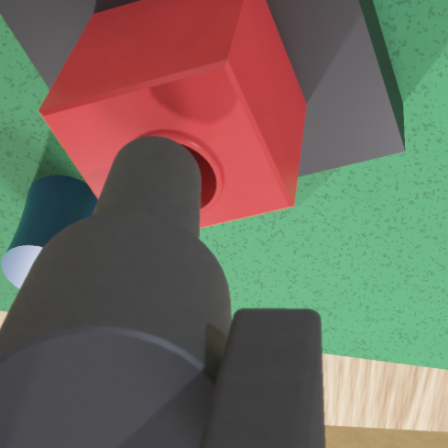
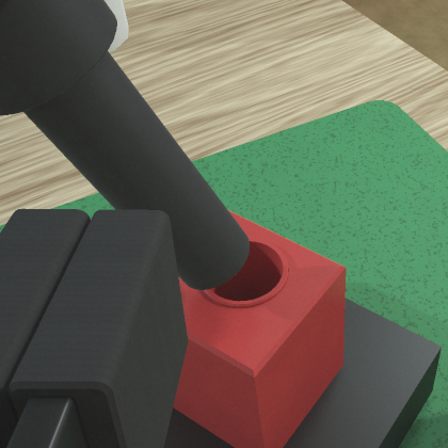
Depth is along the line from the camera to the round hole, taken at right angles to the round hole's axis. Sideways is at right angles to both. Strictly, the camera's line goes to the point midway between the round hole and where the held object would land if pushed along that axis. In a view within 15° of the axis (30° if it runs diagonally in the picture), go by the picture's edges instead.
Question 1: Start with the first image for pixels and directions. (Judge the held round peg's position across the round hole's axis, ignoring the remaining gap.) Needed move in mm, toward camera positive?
-6.3 mm
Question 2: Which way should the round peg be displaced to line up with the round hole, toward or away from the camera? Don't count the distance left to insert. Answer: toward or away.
away
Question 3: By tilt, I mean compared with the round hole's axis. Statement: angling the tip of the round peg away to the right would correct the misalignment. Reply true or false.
true
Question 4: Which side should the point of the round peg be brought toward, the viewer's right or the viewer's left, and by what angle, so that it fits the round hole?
The viewer's right, 2°
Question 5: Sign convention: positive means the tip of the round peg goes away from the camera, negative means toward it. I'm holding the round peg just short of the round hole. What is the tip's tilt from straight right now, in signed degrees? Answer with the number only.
21
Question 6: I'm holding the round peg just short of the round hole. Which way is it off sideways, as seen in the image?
Left.
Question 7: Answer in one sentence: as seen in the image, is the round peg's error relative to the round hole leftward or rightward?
Its error is leftward.
